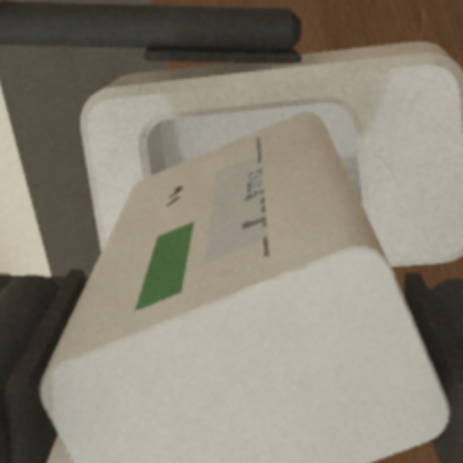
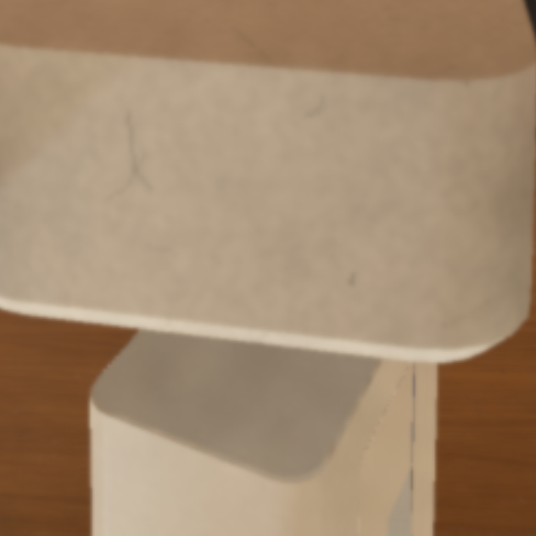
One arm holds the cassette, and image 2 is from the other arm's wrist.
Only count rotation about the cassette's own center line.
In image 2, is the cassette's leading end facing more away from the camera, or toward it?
Toward

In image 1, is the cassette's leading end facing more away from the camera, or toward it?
Away

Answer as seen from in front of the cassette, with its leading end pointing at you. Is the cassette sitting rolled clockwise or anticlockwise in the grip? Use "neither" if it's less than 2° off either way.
Clockwise
